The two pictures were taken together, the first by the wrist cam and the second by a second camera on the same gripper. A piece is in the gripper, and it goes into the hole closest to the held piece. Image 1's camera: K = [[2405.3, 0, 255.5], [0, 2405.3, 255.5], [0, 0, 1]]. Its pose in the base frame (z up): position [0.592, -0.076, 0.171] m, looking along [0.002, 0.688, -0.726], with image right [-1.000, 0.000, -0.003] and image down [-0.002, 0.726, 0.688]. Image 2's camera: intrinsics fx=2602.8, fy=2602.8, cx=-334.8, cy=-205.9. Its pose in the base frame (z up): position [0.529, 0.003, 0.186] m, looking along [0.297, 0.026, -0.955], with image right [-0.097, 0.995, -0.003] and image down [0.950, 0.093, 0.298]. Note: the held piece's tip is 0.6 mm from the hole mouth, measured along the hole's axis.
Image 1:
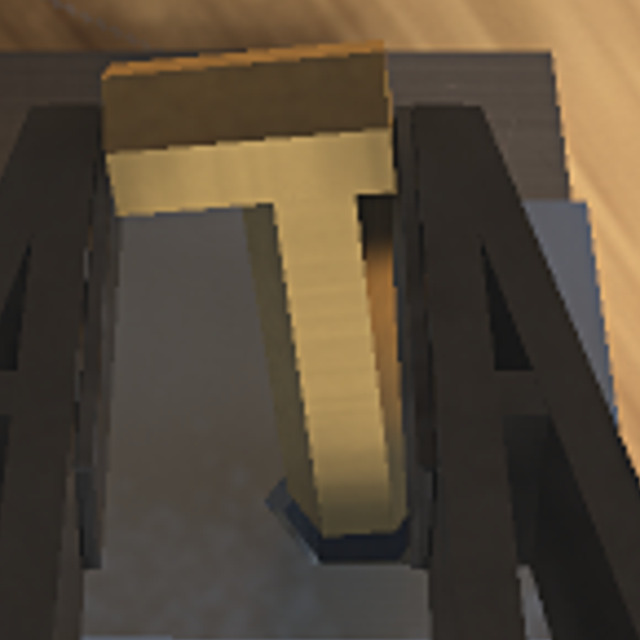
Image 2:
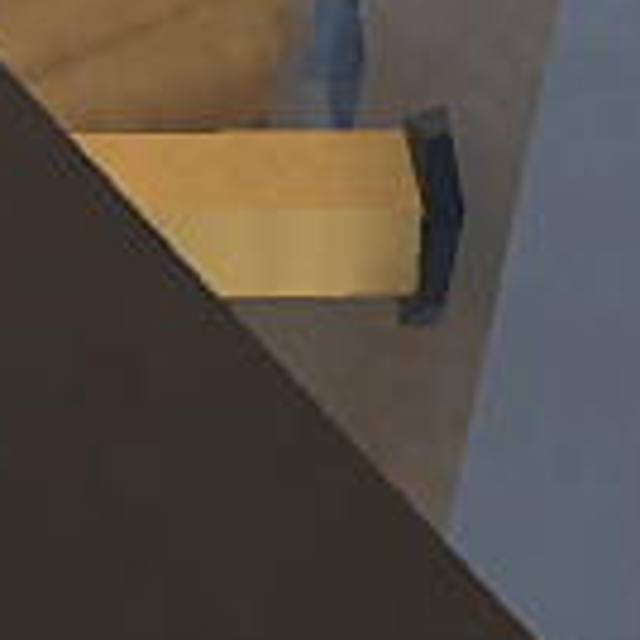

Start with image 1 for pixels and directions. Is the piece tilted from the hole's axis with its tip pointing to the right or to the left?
Right
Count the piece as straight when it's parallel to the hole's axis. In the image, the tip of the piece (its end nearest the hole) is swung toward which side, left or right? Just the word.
right
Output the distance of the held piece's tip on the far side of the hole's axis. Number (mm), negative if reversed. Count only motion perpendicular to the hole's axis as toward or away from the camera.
0.2
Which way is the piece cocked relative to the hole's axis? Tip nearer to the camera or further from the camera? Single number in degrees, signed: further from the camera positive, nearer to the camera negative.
0.0
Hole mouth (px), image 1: (358, 501)
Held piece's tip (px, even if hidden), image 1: (358, 492)
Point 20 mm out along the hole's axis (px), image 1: (367, 288)
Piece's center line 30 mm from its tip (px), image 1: (313, 154)
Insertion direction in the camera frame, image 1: [0.00, 0.73, 0.69]
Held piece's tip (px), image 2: (409, 214)
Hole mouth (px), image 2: (422, 217)
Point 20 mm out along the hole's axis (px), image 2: (33, 182)
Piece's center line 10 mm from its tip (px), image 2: (212, 216)
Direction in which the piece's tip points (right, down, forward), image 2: [1.00, -0.02, -0.02]
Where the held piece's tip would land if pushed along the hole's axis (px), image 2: (421, 215)
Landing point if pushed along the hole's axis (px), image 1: (358, 498)
